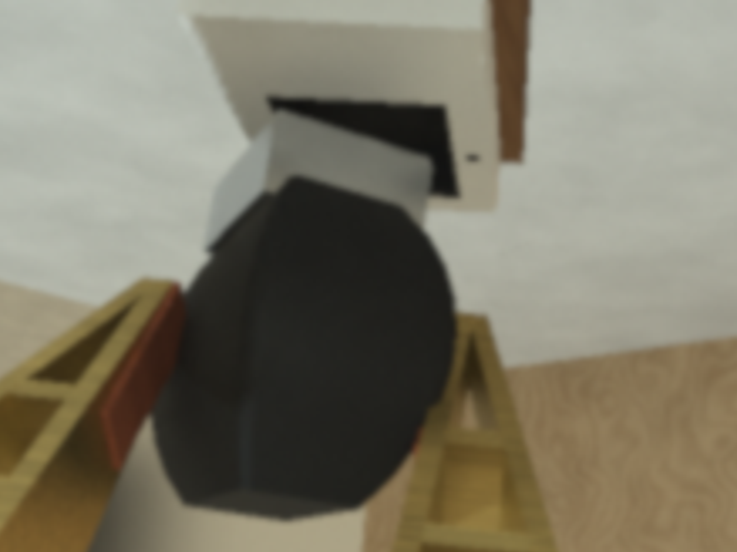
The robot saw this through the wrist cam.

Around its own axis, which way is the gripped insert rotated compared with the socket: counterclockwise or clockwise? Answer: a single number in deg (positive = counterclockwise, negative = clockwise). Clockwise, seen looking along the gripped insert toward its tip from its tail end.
-28.6
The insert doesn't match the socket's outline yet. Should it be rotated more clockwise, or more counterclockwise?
It should be rotated more counterclockwise.
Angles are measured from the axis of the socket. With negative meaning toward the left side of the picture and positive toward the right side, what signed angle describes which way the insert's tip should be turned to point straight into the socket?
-3.9°
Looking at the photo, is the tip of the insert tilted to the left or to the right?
To the right.
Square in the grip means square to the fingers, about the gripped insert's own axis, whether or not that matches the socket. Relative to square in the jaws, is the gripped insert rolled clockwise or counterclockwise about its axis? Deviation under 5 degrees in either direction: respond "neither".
Clockwise
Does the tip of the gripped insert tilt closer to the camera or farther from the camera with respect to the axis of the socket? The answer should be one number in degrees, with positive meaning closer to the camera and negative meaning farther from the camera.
-0.3
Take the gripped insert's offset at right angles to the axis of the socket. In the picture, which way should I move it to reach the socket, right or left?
right
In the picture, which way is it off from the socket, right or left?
left
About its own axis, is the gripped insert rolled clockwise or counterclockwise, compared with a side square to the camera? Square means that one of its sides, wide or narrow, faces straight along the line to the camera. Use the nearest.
Clockwise
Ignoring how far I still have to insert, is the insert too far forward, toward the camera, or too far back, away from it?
It's too far forward.
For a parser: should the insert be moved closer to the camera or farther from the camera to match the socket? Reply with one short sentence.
It should be moved farther from the camera.
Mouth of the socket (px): (372, 152)
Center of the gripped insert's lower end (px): (318, 169)
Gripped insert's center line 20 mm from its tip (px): (297, 304)
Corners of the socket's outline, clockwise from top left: (273, 99), (439, 107), (454, 196), (316, 189)
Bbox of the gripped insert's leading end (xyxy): [220, 109, 427, 217]
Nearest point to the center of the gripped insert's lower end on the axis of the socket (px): (369, 186)
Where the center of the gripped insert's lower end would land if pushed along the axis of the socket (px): (321, 134)
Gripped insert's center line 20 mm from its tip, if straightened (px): (307, 305)
